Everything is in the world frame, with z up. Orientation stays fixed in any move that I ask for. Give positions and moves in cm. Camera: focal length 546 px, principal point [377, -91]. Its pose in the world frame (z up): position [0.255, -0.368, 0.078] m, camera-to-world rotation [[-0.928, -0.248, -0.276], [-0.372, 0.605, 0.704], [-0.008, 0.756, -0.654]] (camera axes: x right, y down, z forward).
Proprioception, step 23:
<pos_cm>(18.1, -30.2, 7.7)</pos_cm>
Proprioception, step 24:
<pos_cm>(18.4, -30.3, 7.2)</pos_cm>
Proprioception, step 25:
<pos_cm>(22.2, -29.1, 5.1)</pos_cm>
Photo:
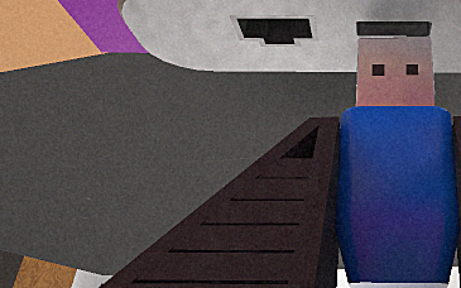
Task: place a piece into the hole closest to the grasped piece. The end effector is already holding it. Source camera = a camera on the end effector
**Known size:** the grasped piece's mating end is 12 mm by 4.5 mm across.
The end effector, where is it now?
(22.2, -29.1, 5.1)
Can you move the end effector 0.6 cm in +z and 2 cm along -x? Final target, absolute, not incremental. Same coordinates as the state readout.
(20.2, -29.1, 5.7)
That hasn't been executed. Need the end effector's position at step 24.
(18.4, -30.3, 7.2)
